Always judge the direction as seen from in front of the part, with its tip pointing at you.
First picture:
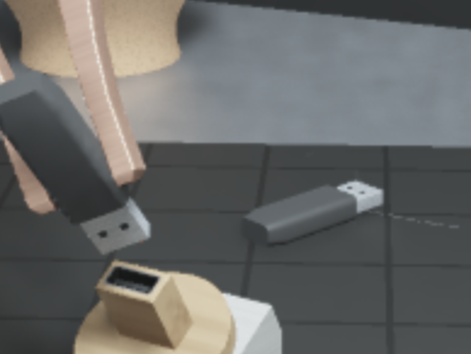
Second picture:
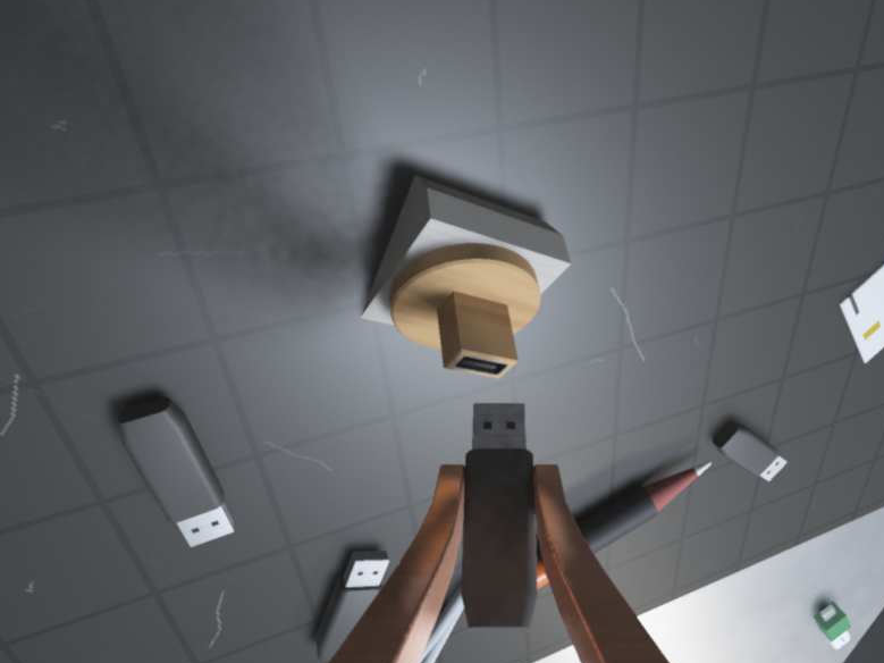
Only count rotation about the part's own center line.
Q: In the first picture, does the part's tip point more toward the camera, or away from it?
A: Away
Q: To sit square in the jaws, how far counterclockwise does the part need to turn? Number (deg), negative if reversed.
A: 0
